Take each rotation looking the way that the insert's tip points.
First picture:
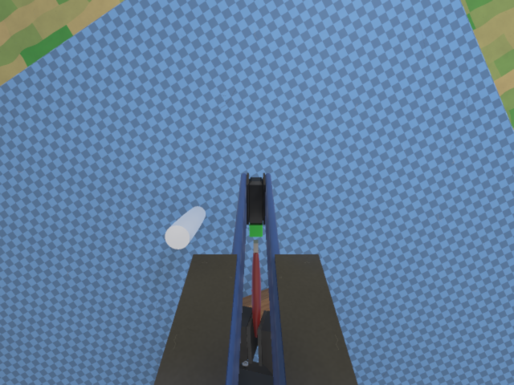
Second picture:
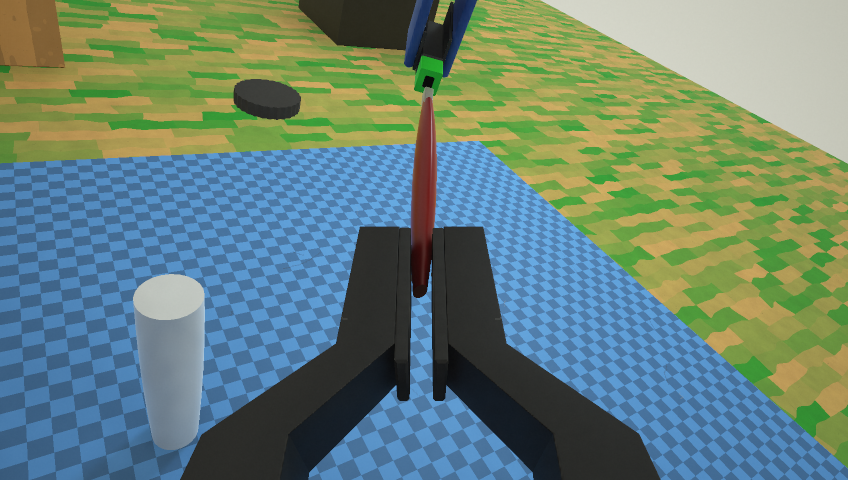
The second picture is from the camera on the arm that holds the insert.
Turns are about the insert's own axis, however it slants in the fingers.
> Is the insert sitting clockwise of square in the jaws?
Yes

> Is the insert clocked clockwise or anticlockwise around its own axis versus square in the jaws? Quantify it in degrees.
16.4 degrees clockwise
